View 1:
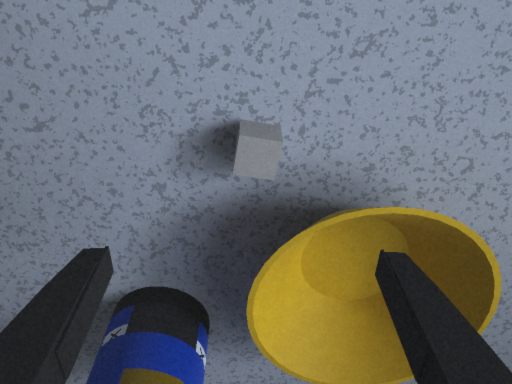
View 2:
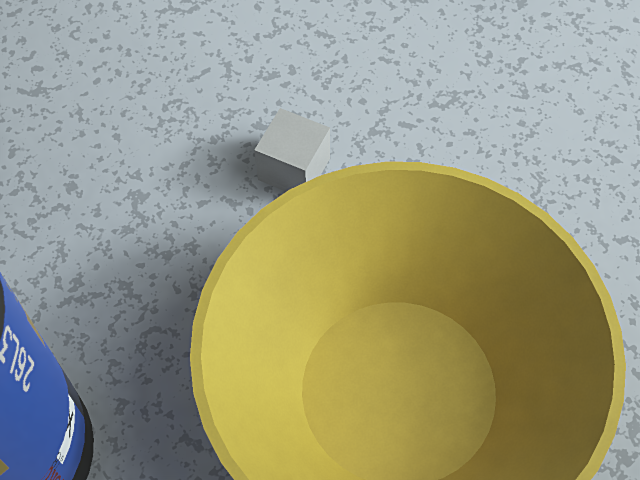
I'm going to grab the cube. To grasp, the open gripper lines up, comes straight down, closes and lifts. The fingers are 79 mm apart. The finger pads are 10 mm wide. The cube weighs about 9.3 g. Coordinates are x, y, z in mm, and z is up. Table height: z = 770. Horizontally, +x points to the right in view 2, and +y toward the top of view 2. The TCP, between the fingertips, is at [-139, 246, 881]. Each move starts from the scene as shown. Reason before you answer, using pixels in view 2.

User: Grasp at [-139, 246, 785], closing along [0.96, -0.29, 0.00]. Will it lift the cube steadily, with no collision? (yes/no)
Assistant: Open fingertips: [194, 101] and [384, 148]
Their height above the table: 15 mm
Way in: clear.
The fingers overlap it by 6 mm from their tips.
Width at the pads: 21 mm
Once gripped, the pads press on it head-on.
Weight: about 9.3 g
Center of mass: [293, 154], 9 mm horizontally from the middle of where it's gripped
The pads can hold that.
Answer: yes

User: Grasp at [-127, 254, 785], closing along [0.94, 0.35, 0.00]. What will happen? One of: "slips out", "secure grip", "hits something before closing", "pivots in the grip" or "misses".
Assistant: Open fingertips: [224, 137] and [409, 80]
Their height above the table: 15 mm
Way in: clear.
The fingers overlap it by 7 mm from their tips.
They meet a corner or a slope.
That's too steep for friction to hold.
Answer: slips out

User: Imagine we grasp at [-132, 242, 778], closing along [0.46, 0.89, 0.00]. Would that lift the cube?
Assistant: Open fingertips: [258, 219] and [349, 72]
Their height above the table: 8 mm
Way in: clear.
The fingers overlap it by 14 mm from their tips.
Width at the pads: 21 mm
Once gripped, the pads press on it head-on.
Weight: about 9.3 g
Center of mass: [293, 154], 1 mm horizontally from the middle of where it's gripped
The pads can hold that.
Answer: Yes.

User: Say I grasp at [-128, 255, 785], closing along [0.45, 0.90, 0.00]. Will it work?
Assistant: Open fingertips: [269, 184] and [357, 38]
Their height above the table: 15 mm
Way in: clear.
The fingers overlap it by 7 mm from their tips.
Width at the pads: 21 mm
Once gripped, the pads press on it head-on.
Weight: about 9.3 g
Center of mass: [293, 154], 1 mm horizontally from the middle of where it's gripped
The pads can hold that.
Answer: Yes

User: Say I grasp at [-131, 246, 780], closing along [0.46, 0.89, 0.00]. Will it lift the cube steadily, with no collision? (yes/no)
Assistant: Open fingertips: [261, 208] and [353, 62]
Their height above the table: 10 mm
Way in: clear.
The fingers overlap it by 12 mm from their tips.
Width at the pads: 21 mm
Once gripped, the pads press on it head-on.
Weight: about 9.3 g
Center of mass: [293, 154], 1 mm horizontally from the middle of where it's gripped
The pads can hold that.
Answer: yes
